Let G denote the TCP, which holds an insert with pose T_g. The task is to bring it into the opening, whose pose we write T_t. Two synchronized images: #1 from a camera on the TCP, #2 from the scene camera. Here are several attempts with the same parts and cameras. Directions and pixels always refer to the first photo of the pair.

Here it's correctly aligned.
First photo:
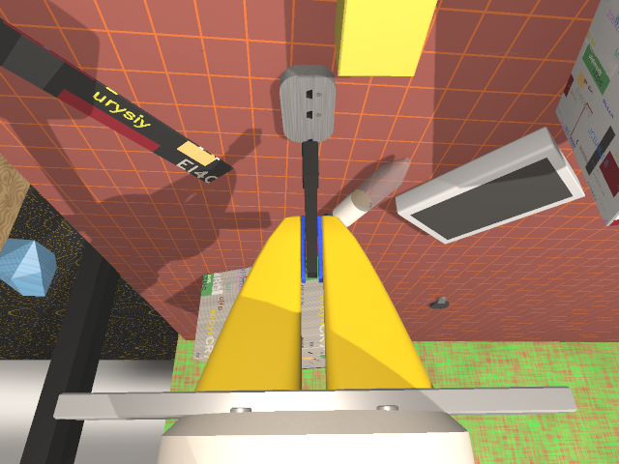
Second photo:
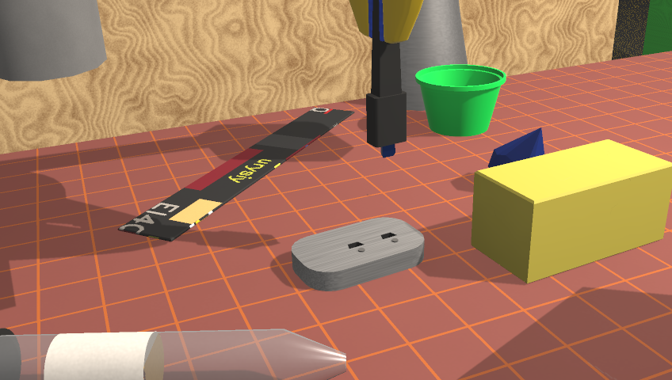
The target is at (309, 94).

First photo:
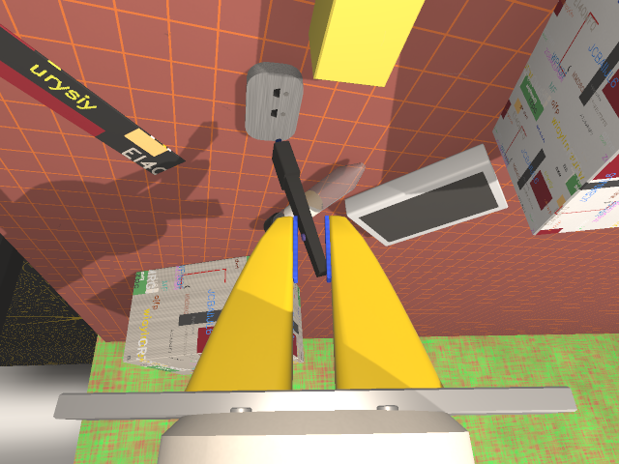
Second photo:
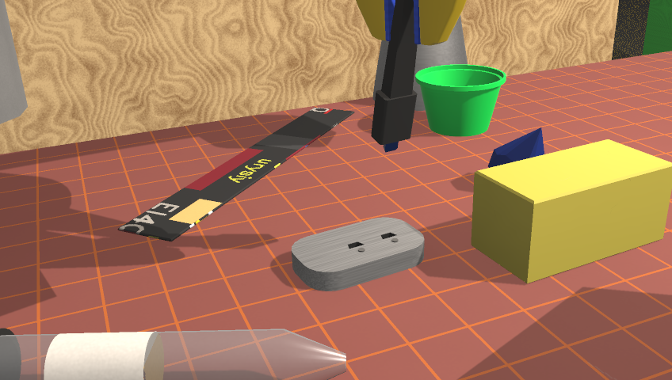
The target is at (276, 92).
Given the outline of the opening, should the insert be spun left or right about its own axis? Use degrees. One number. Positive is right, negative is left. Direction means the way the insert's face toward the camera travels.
0
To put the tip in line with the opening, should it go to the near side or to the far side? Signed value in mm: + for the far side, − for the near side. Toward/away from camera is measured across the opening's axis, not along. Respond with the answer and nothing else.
1.2
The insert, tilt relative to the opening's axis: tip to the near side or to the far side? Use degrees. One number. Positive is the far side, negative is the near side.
-2
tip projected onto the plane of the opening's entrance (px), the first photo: (275, 90)

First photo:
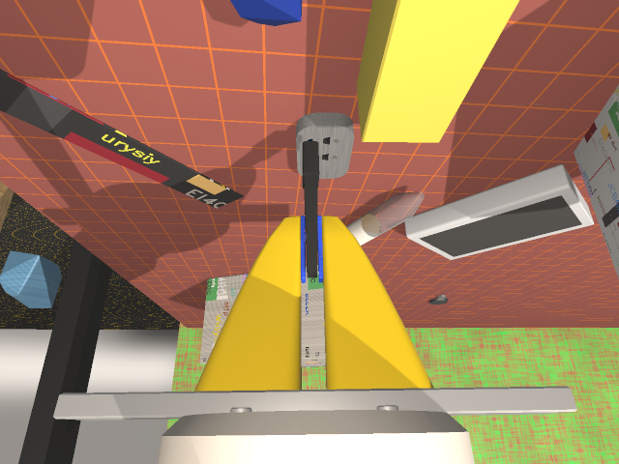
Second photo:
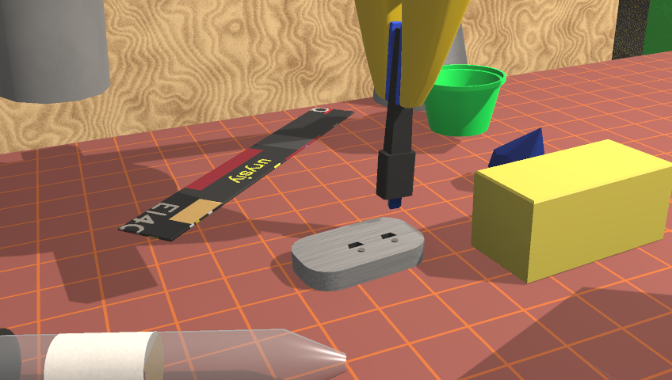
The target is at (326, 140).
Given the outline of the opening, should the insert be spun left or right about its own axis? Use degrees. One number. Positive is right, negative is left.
-1
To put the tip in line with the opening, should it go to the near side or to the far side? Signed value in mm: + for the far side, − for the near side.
6.6
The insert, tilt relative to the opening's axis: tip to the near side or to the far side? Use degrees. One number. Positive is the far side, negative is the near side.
5
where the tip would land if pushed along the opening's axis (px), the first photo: (309, 131)

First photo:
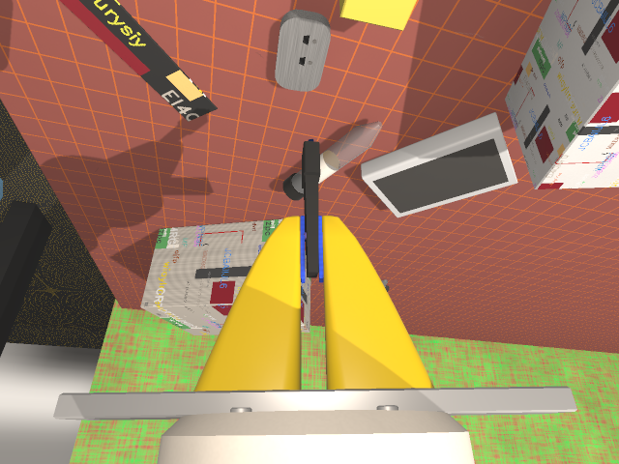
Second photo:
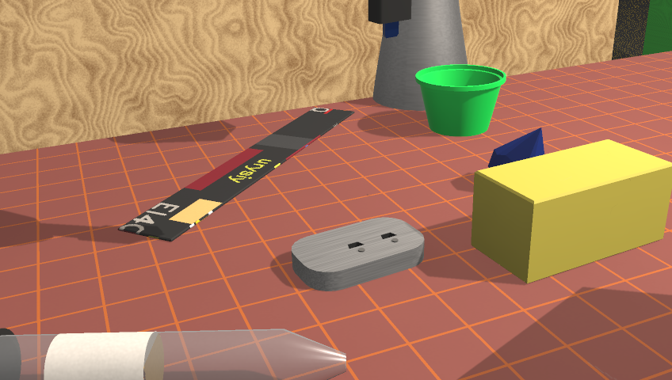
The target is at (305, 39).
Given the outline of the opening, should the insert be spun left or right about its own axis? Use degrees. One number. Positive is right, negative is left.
4
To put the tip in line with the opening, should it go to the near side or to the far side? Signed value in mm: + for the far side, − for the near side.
-1.3
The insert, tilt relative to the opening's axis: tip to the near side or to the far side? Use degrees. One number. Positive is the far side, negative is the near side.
-1
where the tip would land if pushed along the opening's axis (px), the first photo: (312, 42)

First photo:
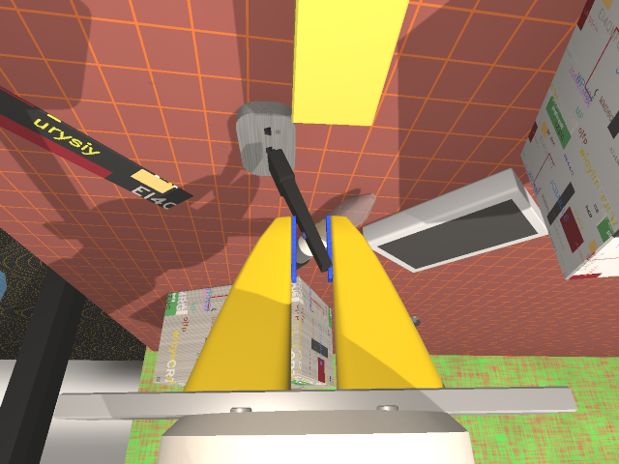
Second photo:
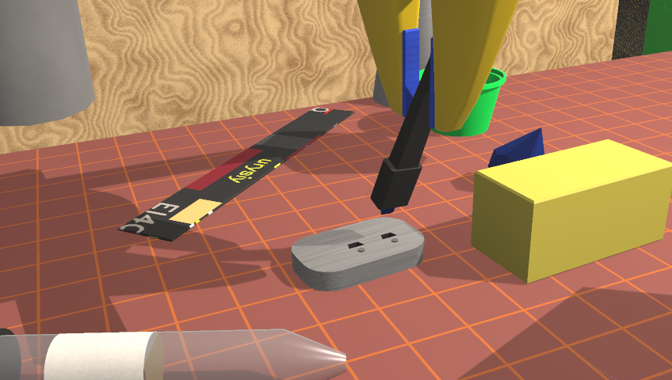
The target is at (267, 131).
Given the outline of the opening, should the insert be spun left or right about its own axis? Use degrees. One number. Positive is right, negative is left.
1
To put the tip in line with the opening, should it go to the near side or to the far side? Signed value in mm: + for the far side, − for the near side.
-1.9
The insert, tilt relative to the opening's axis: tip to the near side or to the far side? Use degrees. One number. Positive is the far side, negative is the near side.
9
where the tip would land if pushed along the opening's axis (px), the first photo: (272, 135)

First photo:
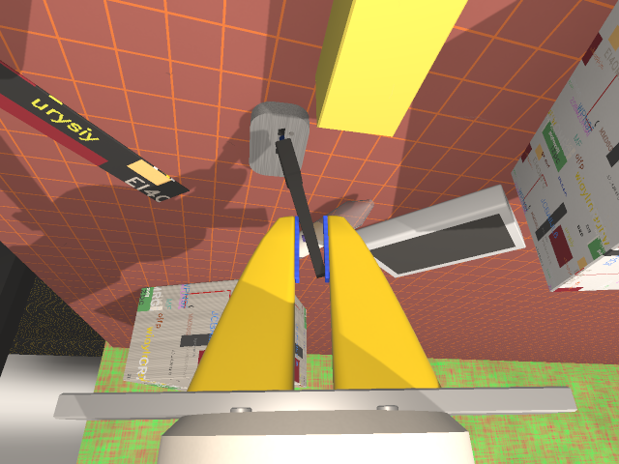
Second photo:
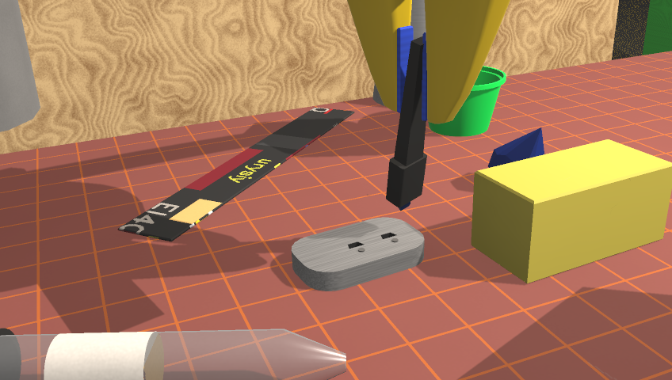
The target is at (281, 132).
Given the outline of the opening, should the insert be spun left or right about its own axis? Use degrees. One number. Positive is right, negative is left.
14
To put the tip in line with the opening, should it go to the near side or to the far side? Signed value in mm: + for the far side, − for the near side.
5.5
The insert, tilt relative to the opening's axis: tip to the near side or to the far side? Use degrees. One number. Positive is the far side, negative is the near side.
-5
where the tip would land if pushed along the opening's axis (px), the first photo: (282, 122)
